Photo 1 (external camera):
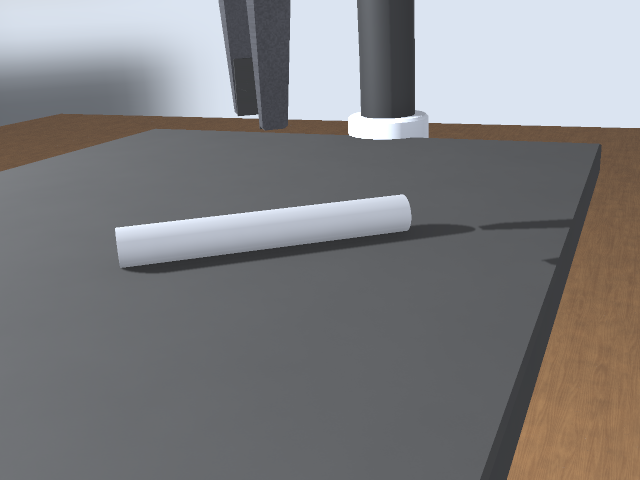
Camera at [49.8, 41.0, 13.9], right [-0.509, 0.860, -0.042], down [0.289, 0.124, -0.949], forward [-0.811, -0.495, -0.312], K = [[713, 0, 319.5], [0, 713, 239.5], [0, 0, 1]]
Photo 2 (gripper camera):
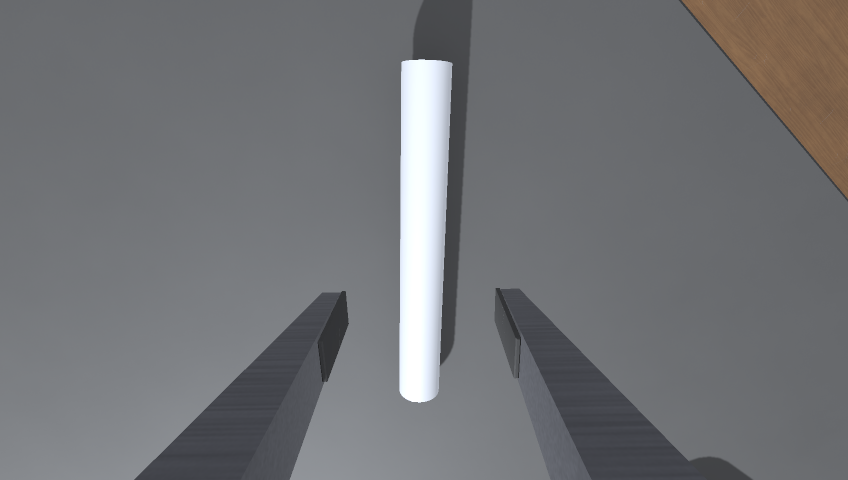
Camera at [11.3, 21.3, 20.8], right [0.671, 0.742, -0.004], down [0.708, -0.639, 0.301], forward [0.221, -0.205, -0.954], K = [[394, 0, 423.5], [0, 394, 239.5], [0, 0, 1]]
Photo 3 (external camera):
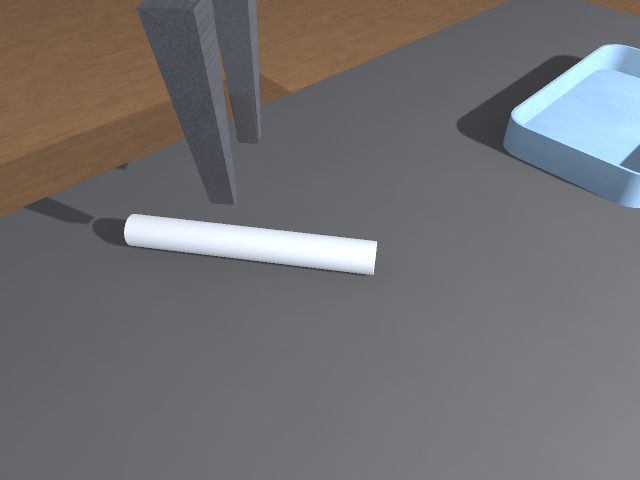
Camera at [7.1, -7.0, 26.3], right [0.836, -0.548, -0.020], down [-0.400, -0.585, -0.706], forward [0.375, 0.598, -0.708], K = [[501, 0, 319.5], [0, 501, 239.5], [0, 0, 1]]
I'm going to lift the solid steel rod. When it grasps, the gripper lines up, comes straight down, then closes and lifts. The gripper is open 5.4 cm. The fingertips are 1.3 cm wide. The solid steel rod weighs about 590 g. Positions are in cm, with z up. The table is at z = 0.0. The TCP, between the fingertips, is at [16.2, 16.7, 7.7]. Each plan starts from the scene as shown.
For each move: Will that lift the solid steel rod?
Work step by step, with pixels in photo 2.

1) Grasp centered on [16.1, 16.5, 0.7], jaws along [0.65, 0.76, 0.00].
Open fingertips: [367, 247] and [468, 245]
Their height above the table: 0.7 cm
Way in: clear.
The fingers overlap it by 1.6 cm from their tips.
Width at the pads: 2.3 cm
Once gripped, the pads press on it head-on.
Weight: about 590 g
Center of mass: [422, 246], 0.1 cm horizontally from the middle of where it's gripped
The pads can hold that.
Answer: Yes.

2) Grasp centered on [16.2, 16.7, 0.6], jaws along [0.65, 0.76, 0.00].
Open fingertips: [372, 246] and [472, 244]
Their height above the table: 0.6 cm
Way in: clear.
The fingers overlap it by 1.7 cm from their tips.
Width at the pads: 2.3 cm
Once gripped, the pads press on it head-on.
Weight: about 590 g
Center of mass: [422, 246], 0.1 cm horizontally from the middle of where it's gripped
The pads can hold that.
Answer: Yes.

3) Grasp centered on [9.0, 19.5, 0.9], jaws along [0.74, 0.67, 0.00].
Open fingertips: [308, 96] and [421, 108]
Their height above the table: 0.9 cm
Way in: a finger hits the solid steel rod at [426, 92].
Answer: No.

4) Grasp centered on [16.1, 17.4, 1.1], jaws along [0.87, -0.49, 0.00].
Open fingertips: [419, 188] and [442, 285]
Their height above the table: 1.1 cm
Way in: a finger hits the solid steel rod at [423, 189].
Answer: No.

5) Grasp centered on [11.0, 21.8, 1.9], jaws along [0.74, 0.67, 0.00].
Open fingertips: [369, 94] and [488, 106]
Their height above the table: 1.9 cm
Way in: clear.
The fingers overlap it by 0.5 cm from their tips.
They meet a corner or a slope.
That's too steep for friction to hold.
Answer: No.
